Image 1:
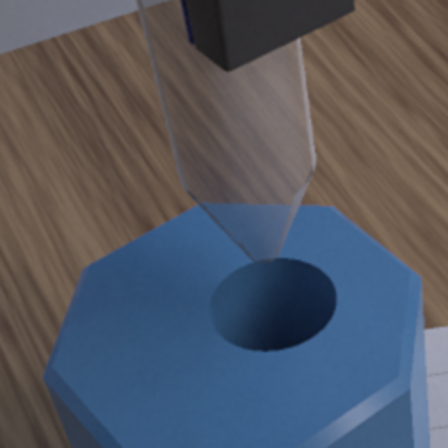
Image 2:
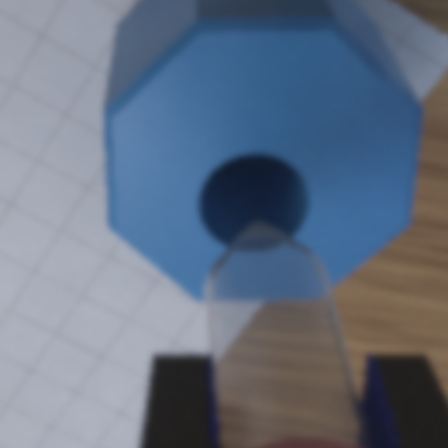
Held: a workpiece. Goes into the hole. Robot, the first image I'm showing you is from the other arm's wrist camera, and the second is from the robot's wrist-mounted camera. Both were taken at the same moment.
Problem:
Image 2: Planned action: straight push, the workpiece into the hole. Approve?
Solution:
Yes. It's lined up and straight, so push it straight in.
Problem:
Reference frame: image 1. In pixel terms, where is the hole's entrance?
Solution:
(273, 303)
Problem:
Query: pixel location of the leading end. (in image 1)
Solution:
(263, 251)
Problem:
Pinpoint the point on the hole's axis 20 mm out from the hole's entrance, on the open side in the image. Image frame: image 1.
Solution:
(256, 215)
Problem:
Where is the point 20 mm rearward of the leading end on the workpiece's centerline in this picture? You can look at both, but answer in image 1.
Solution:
(245, 155)
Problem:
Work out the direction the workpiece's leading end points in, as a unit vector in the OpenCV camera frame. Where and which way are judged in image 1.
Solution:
[0.01, 0.69, 0.73]
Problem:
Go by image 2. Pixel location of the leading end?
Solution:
(258, 234)
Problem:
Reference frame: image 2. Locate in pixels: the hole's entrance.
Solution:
(253, 204)
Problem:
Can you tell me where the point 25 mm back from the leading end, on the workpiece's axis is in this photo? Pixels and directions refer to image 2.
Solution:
(270, 312)
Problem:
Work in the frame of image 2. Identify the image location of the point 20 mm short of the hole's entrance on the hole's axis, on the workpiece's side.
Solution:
(262, 257)
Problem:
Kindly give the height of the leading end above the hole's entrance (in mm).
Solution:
12.0
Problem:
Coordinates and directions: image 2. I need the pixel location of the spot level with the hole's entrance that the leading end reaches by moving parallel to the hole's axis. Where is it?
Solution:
(253, 204)
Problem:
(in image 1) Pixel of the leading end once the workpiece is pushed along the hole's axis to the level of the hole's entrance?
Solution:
(273, 303)
